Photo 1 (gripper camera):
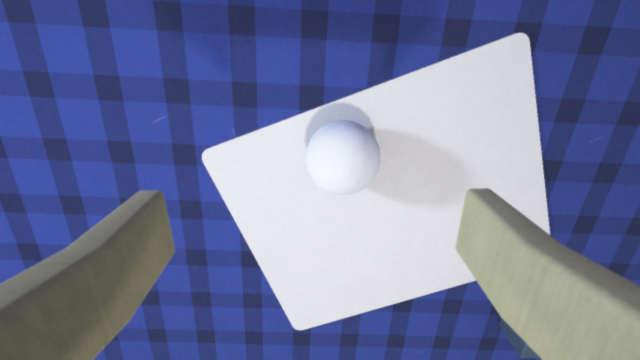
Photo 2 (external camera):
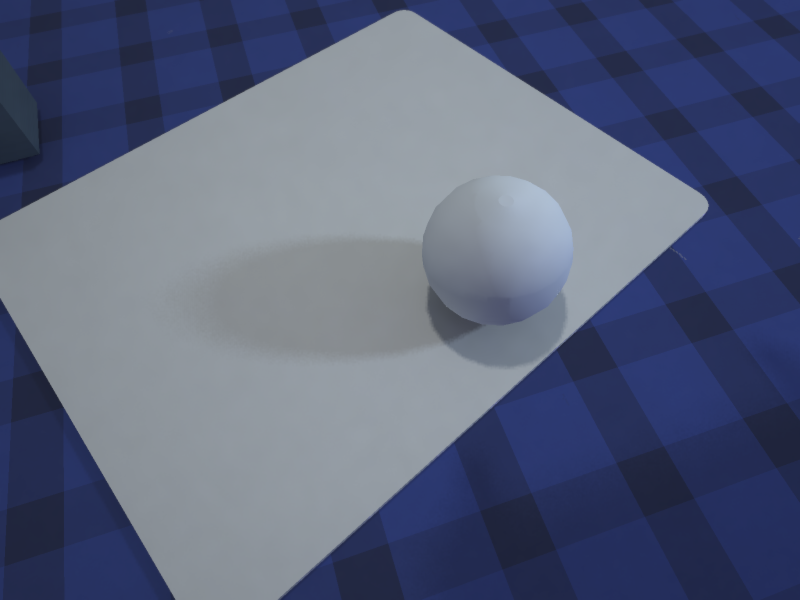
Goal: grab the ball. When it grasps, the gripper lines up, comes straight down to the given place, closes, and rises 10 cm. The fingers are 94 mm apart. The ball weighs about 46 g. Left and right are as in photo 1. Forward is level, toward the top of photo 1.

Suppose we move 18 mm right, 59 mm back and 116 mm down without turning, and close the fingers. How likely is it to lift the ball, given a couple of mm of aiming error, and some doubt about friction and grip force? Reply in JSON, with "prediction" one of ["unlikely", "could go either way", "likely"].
{"prediction": "unlikely"}

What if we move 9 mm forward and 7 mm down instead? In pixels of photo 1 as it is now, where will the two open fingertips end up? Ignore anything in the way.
(173, 188) and (456, 186)

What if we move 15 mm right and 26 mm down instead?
(234, 189) and (471, 188)

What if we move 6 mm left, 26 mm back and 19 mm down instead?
(184, 255) and (415, 253)

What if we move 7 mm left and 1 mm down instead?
(151, 221) and (438, 219)
